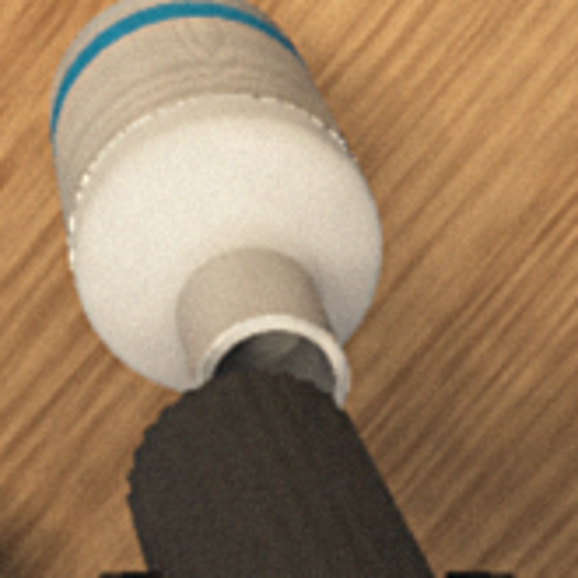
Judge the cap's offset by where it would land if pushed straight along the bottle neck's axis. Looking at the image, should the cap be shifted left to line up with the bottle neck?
No
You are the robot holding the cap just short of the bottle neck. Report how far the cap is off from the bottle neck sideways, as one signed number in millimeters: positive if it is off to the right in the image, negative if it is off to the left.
-3.7 mm
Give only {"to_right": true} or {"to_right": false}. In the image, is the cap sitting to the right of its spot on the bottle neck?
{"to_right": false}
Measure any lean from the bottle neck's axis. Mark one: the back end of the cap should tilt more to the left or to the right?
left
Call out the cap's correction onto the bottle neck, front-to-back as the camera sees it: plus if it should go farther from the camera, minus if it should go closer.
-1.7 mm
